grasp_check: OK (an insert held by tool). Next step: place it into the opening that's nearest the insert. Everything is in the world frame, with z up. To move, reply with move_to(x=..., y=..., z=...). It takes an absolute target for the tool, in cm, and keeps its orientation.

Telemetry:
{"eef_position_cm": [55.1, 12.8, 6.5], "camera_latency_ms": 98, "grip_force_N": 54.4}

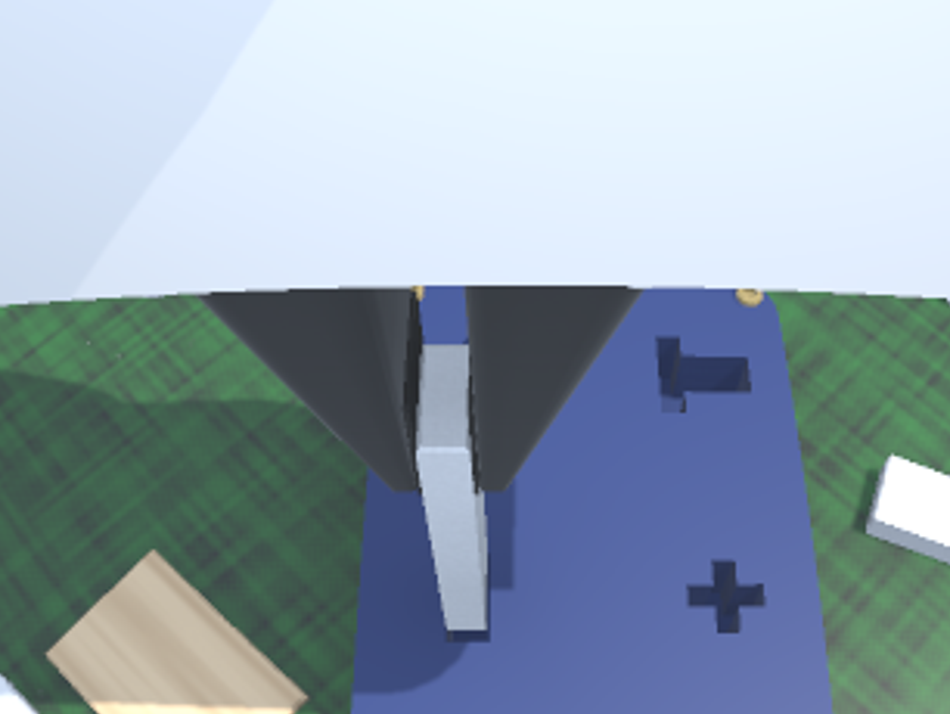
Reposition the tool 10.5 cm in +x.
move_to(x=65.6, y=12.8, z=6.5)
